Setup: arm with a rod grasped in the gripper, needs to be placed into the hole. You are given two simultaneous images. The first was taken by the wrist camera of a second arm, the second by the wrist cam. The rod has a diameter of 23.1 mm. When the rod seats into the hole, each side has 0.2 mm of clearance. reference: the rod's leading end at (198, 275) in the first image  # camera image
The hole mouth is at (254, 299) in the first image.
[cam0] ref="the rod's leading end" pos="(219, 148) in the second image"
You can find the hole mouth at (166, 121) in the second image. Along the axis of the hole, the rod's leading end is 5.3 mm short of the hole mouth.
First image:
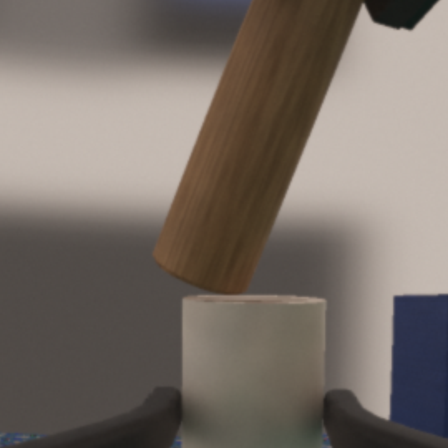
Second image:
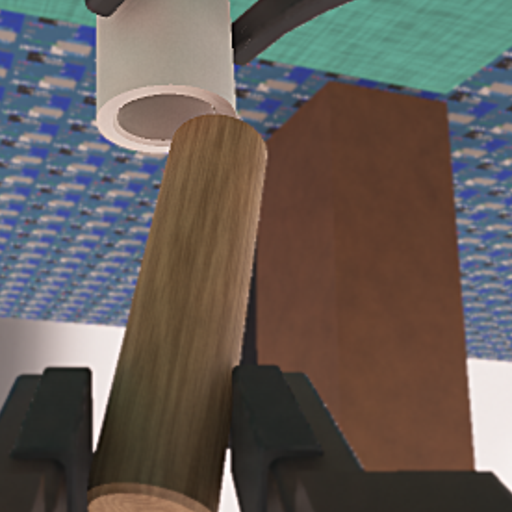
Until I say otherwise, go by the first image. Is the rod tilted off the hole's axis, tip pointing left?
yes
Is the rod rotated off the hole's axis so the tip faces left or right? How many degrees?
left, 20°
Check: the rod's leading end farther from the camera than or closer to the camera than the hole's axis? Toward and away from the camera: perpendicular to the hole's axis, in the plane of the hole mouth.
closer
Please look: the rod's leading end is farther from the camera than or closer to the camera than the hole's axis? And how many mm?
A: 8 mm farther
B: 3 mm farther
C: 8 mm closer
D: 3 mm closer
D
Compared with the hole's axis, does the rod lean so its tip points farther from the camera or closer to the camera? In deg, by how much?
farther, 12°
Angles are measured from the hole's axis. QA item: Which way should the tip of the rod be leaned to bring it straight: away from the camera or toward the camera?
The tip should be leaned 12° toward the camera.
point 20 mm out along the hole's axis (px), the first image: (255, 213)
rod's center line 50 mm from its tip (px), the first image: (280, 69)
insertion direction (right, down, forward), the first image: [-0.02, 1.00, -0.06]
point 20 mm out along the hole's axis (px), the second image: (168, 199)
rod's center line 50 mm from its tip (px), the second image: (187, 315)
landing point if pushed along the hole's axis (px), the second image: (218, 128)
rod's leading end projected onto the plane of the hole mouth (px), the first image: (198, 298)
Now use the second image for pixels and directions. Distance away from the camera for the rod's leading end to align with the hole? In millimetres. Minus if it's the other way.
-5
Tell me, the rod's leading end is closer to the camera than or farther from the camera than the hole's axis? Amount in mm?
farther, 5 mm
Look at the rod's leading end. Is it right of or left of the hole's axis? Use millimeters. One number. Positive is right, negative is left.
12
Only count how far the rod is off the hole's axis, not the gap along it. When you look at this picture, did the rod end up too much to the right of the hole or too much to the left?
right
